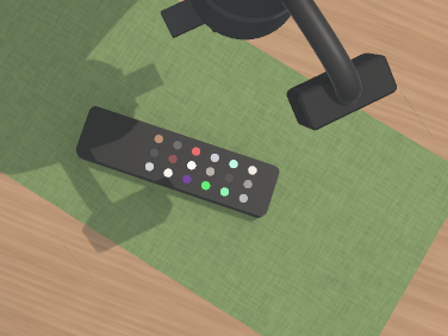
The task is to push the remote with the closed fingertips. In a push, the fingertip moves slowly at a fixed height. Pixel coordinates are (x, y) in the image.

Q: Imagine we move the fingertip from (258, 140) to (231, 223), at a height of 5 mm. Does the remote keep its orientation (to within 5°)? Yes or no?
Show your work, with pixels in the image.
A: In the image, it goes mostly down.
The center of mass is at (176, 162).
The push's line passes right of the center of mass.
Pushing down, right of the center of mass, turns it clockwise.
Answer: No
